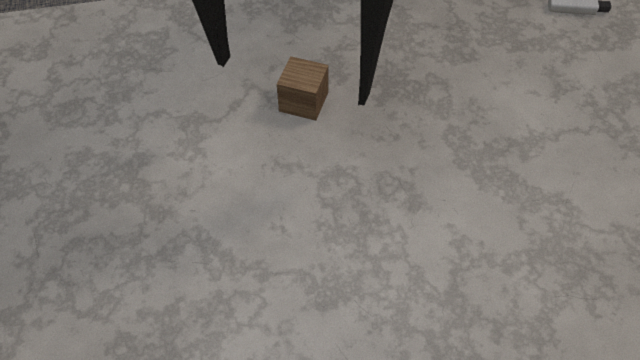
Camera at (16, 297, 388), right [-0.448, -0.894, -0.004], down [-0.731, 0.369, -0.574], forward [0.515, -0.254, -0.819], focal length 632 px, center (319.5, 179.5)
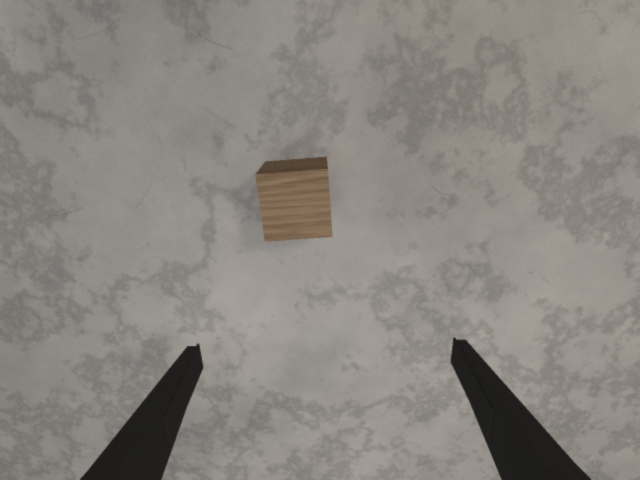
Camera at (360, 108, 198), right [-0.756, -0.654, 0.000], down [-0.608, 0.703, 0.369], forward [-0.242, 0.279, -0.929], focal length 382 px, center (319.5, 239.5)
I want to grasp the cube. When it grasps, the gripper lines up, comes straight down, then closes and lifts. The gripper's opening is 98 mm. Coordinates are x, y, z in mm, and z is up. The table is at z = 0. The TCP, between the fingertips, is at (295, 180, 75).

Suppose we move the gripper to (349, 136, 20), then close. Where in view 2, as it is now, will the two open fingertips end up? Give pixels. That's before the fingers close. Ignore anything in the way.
(192, 156) and (404, 149)

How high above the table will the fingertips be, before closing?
20 mm

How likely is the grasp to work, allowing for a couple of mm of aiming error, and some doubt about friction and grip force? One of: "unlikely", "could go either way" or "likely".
could go either way

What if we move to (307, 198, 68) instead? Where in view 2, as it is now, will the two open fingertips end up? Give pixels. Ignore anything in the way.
(157, 354) and (392, 349)

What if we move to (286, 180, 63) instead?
(226, 347) and (455, 341)
